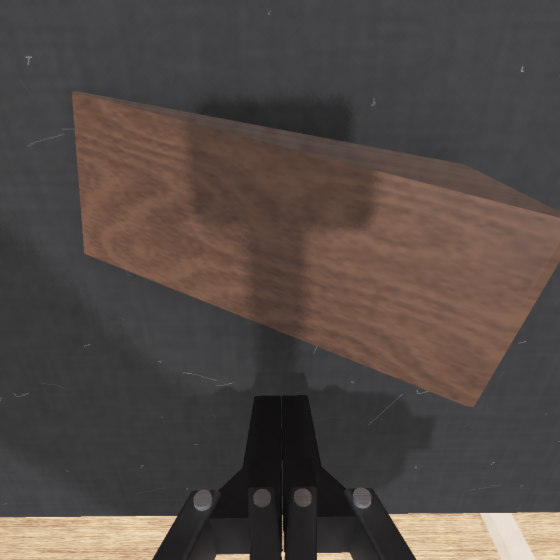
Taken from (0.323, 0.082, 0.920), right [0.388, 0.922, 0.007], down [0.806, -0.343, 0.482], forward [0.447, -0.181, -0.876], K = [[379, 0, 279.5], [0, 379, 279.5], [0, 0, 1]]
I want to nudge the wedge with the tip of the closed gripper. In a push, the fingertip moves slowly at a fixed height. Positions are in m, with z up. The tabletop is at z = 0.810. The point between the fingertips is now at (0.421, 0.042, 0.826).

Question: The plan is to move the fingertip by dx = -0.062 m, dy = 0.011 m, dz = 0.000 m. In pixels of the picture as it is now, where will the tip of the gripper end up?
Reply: (231, 257)

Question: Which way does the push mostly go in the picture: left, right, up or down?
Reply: up

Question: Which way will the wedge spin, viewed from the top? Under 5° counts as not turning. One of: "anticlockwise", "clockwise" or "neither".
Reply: clockwise
